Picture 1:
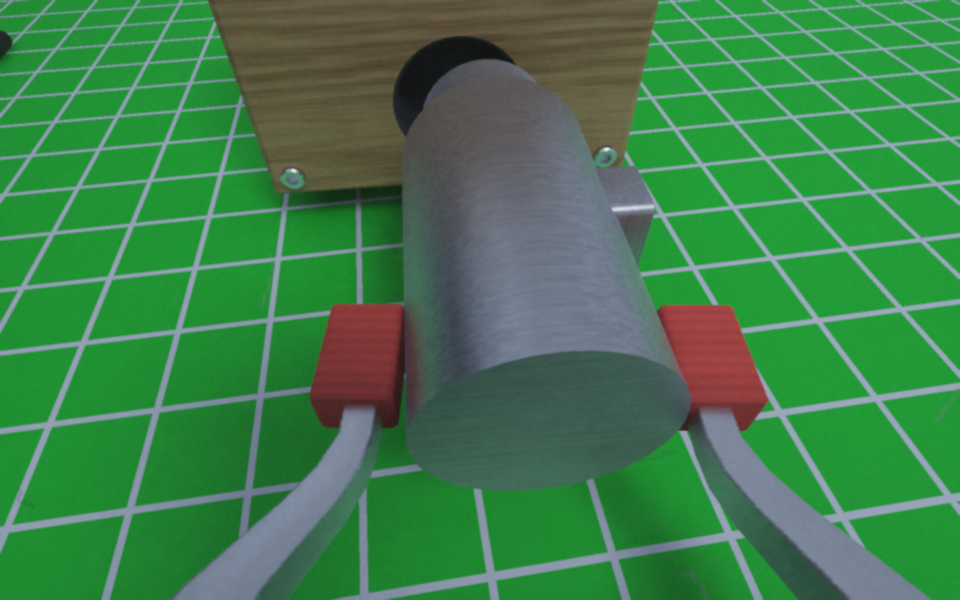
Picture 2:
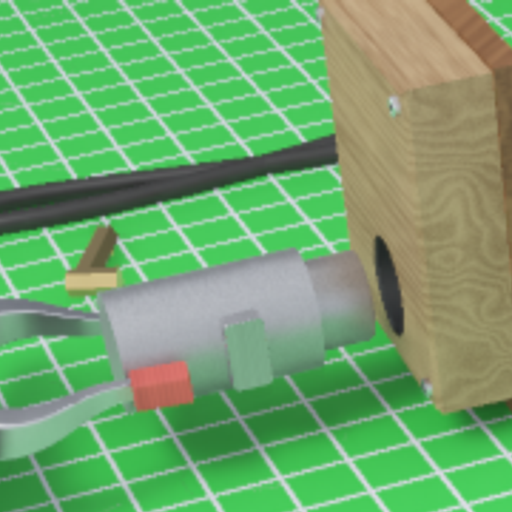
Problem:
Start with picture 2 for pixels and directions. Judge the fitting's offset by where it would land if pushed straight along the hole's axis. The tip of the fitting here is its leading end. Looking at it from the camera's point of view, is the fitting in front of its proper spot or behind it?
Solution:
front
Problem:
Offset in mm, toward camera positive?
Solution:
4 mm
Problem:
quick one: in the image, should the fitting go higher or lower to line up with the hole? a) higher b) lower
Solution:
a
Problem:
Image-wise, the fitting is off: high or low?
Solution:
Low
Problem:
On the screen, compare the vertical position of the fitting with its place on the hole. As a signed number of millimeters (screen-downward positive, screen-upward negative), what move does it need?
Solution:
-1 mm
